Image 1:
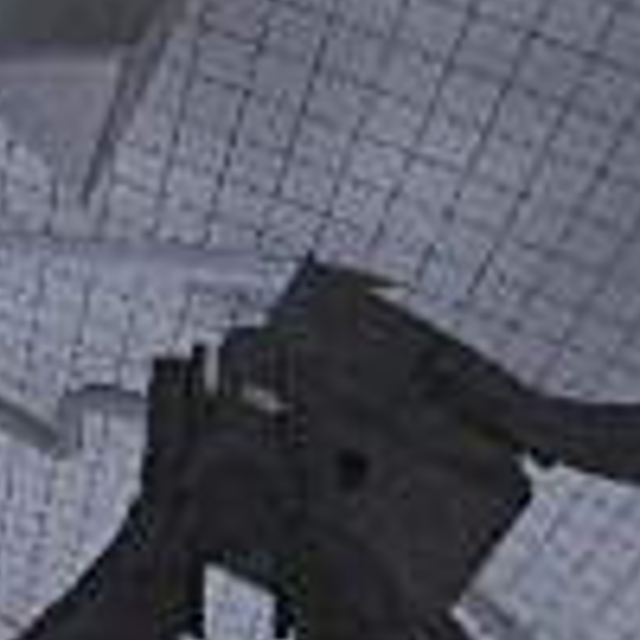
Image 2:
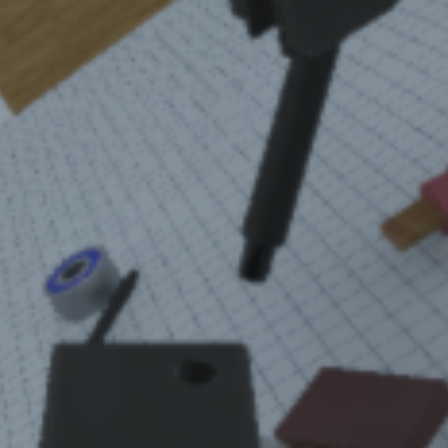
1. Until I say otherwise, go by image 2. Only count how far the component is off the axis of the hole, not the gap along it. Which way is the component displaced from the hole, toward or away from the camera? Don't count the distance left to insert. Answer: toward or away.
away
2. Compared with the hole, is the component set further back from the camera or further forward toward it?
Further back
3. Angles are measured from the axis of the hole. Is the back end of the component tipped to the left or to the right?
right
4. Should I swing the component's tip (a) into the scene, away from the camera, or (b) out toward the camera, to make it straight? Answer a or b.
a
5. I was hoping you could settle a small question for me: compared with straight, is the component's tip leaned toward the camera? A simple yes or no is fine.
Yes
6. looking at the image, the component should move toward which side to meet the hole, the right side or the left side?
the left side
